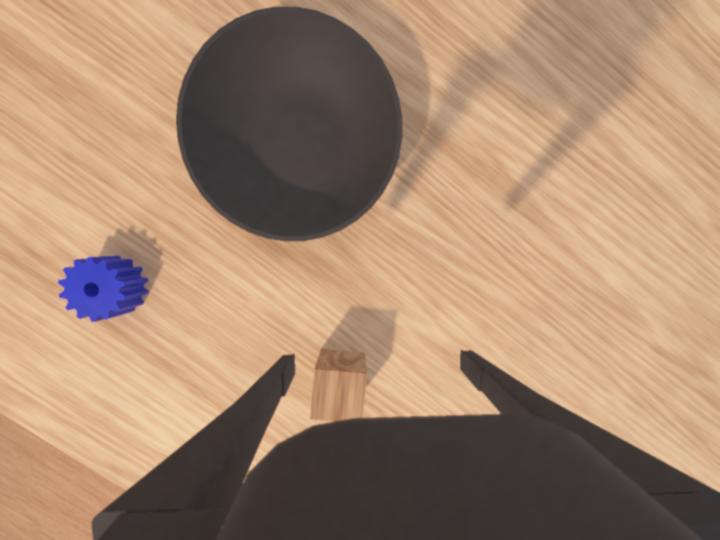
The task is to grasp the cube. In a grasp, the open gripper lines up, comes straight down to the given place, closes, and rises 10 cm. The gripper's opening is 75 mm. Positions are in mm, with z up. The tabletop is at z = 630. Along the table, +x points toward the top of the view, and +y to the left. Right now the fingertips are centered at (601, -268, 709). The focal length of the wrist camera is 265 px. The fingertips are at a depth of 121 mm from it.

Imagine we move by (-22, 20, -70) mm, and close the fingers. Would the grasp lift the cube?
No.

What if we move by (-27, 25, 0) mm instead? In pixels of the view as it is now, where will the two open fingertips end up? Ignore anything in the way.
(241, 420) and (404, 415)

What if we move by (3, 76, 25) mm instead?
(60, 390) and (276, 385)
